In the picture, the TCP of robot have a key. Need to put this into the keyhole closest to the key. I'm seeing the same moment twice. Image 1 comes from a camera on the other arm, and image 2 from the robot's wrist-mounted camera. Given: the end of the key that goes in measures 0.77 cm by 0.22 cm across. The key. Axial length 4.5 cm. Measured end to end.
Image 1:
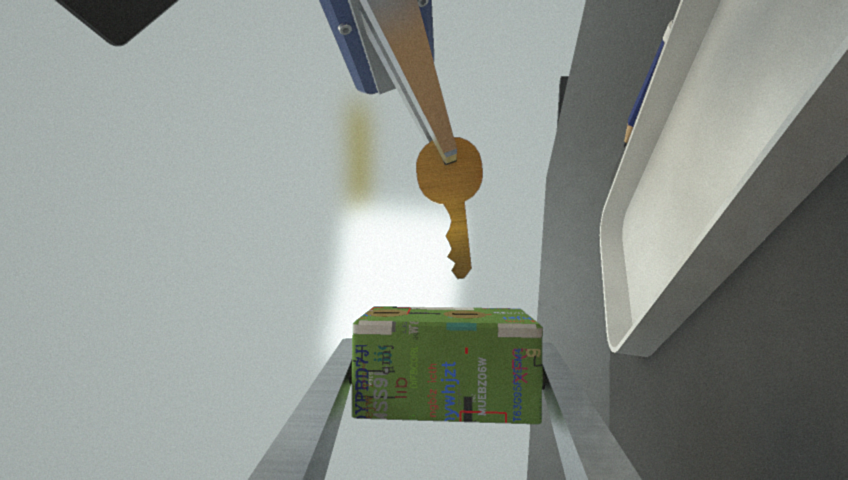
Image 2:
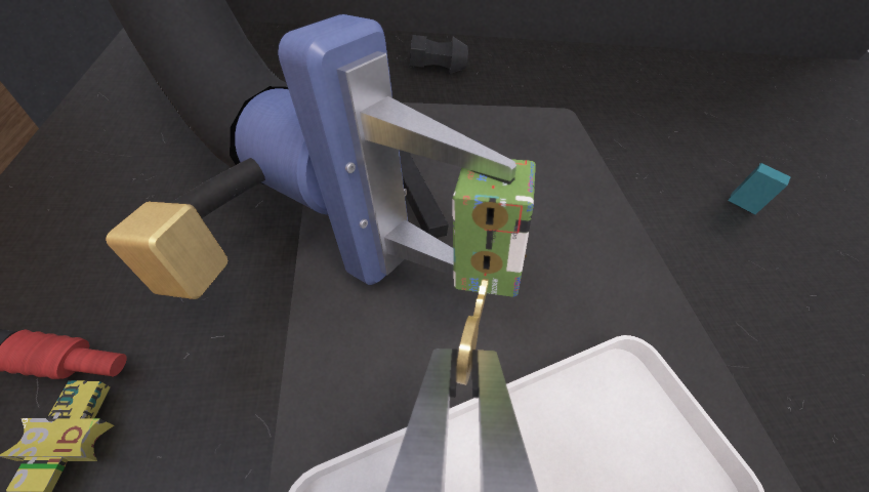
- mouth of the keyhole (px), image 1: (464, 314)
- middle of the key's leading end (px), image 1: (460, 278)
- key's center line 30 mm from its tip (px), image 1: (450, 186)
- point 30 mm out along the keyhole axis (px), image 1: (465, 221)
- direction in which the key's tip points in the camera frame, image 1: [0.11, 0.99, 0.05]
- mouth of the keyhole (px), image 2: (486, 262)
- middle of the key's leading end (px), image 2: (485, 280)
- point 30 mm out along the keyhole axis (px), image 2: (476, 320)
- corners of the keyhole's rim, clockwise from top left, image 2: (483, 255), (490, 256), (489, 269), (482, 268)
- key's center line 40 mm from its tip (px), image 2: (464, 362)
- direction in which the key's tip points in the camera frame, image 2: [0.26, -0.61, 0.75]
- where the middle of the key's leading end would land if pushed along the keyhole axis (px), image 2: (489, 260)
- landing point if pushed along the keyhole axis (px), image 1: (460, 313)
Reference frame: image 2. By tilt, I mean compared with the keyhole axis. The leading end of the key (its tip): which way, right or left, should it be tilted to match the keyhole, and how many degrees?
Left, 3.6°
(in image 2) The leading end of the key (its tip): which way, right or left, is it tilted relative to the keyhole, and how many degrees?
Right, 3.6°
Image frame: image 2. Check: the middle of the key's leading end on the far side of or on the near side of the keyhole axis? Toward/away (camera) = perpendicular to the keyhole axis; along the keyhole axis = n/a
near side
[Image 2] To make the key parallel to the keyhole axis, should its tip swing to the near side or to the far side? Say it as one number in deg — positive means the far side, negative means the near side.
-6.6
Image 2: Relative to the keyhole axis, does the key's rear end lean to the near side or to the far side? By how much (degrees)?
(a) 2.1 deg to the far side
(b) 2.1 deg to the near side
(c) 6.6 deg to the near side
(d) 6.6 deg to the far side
c
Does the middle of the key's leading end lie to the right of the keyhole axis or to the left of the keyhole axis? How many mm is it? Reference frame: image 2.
right, 0.9 mm
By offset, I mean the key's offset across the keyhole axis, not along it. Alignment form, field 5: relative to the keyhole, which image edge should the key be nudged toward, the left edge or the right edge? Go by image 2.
Left edge
